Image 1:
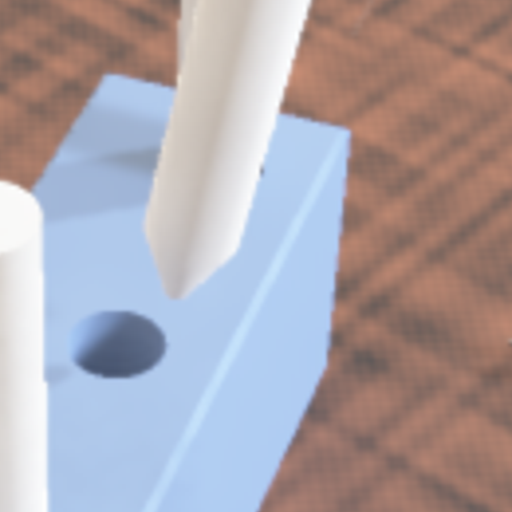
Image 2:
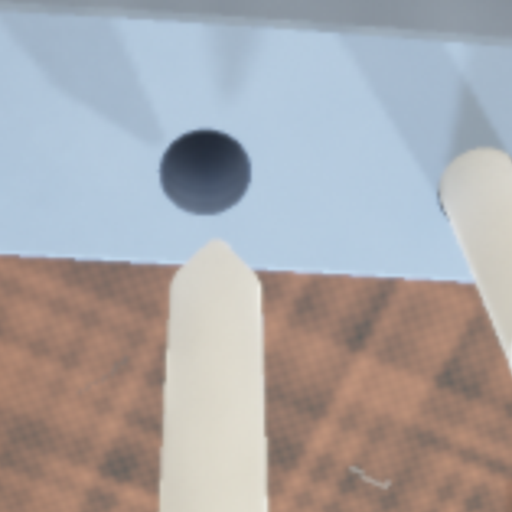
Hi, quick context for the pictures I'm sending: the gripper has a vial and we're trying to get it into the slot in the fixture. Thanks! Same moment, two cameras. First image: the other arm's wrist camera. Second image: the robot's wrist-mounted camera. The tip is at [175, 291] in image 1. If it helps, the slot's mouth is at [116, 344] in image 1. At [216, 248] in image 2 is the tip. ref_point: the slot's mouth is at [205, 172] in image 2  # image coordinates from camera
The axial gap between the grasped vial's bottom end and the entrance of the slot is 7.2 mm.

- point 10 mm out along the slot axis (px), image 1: [117, 263]
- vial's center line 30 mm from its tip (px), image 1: [242, 41]
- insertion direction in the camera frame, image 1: [0.00, 0.66, 0.75]
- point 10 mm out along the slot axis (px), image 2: [207, 208]
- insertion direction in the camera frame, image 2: [-0.05, -0.41, 0.91]
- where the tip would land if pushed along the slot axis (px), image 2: [214, 220]
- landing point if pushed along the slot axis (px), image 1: [173, 349]
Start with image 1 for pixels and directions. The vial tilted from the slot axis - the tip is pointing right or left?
left
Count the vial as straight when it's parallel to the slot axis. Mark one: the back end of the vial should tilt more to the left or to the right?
left
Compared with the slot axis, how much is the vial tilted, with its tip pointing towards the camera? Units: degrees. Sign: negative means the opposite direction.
-5
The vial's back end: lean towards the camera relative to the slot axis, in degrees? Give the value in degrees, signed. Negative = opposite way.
5
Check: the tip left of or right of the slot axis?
right
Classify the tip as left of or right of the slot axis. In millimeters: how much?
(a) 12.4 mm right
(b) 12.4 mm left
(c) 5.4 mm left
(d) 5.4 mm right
d
